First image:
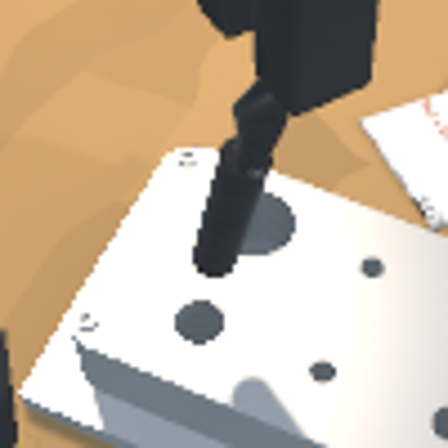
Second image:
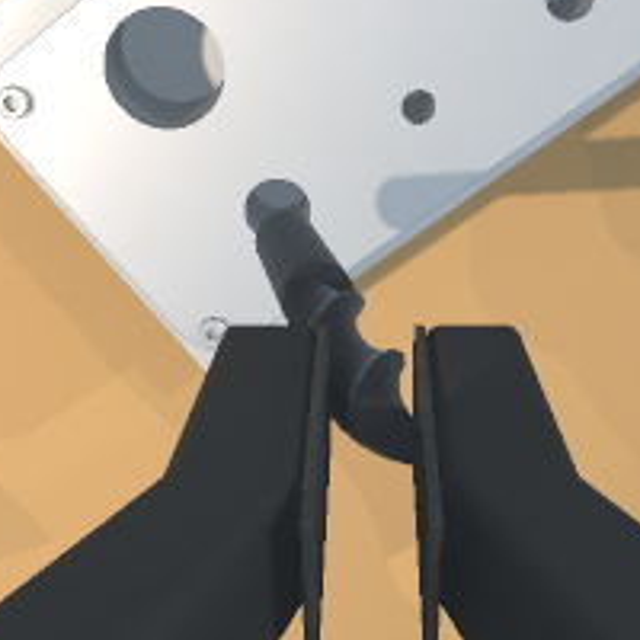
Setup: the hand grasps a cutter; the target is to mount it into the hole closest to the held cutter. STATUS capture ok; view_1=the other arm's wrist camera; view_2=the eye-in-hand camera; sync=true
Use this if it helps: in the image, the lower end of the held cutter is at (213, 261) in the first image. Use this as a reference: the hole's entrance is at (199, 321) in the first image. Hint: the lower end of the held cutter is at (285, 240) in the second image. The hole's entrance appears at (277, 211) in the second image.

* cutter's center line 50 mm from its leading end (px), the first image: (260, 110)
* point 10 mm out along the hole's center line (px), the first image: (198, 298)
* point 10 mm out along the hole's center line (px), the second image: (276, 229)
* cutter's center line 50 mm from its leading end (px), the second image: (333, 326)
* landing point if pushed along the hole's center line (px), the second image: (287, 193)
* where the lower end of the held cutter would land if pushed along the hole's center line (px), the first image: (215, 322)

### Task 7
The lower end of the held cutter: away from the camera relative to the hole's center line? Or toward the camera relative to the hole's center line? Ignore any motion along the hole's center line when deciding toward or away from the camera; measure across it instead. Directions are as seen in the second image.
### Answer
toward

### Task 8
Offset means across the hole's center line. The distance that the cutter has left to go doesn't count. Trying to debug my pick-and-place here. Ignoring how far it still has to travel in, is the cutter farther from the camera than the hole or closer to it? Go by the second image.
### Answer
Closer

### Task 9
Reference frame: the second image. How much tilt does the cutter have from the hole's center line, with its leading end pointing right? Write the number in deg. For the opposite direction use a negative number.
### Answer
-7

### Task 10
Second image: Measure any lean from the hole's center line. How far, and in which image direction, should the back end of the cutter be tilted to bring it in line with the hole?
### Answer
7° to the left

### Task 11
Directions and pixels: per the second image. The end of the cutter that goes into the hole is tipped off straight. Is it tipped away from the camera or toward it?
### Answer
away

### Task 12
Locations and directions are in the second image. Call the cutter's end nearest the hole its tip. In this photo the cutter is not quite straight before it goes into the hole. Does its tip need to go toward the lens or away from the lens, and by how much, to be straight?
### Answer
Toward the lens, 8°
